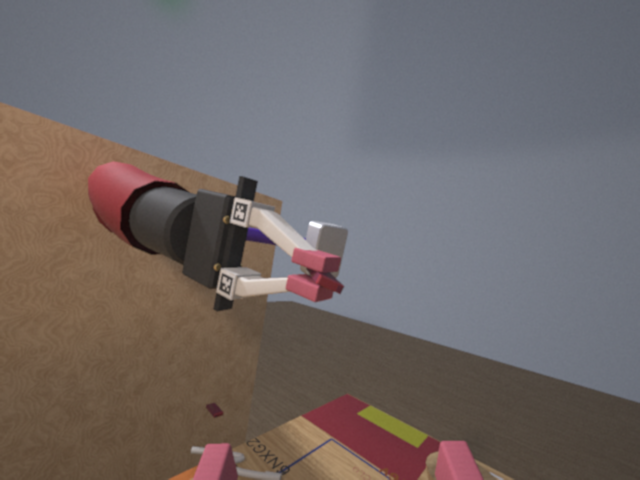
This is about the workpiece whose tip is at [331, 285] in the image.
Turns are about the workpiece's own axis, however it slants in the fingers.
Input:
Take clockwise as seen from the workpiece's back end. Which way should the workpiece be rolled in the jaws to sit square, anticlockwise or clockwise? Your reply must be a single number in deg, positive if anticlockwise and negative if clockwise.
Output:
-15
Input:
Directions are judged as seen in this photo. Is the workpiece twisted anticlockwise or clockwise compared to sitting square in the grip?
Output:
Clockwise
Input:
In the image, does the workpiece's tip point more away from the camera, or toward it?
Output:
Toward
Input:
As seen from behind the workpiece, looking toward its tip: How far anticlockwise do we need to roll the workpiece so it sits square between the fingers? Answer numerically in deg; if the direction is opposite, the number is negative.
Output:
-15
